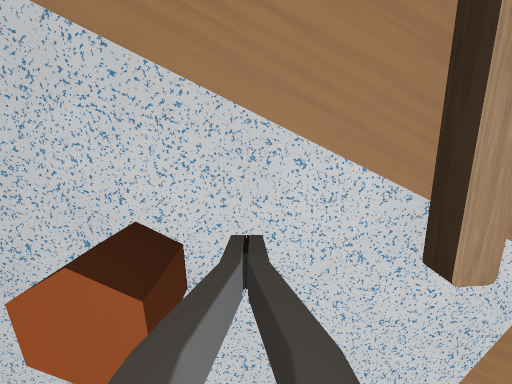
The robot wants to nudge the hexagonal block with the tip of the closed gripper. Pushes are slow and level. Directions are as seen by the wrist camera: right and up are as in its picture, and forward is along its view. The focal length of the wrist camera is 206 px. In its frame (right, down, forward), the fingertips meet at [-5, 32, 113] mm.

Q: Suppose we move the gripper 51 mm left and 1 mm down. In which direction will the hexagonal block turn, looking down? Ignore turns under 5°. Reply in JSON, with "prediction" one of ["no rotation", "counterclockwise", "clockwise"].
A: {"prediction": "counterclockwise"}
